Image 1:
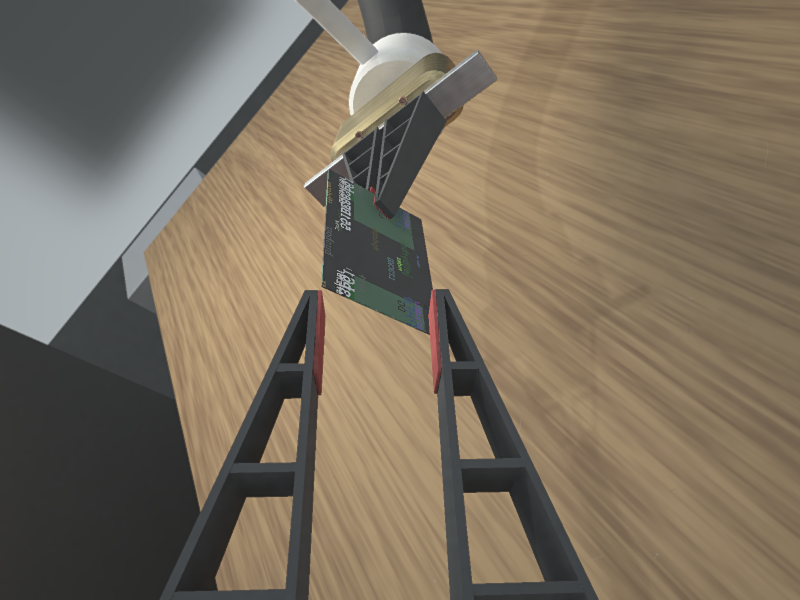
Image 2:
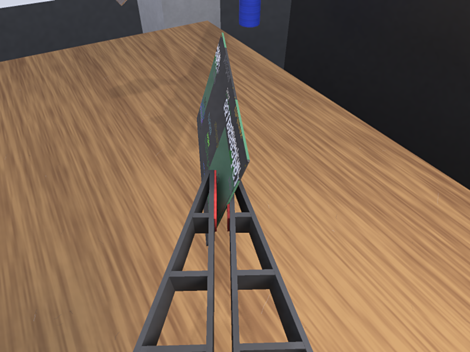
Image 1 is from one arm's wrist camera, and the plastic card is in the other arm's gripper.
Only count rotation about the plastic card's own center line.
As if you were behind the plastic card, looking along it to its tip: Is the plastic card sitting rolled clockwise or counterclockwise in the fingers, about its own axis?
Clockwise

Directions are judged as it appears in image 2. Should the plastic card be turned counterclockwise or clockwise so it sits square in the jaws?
Counterclockwise
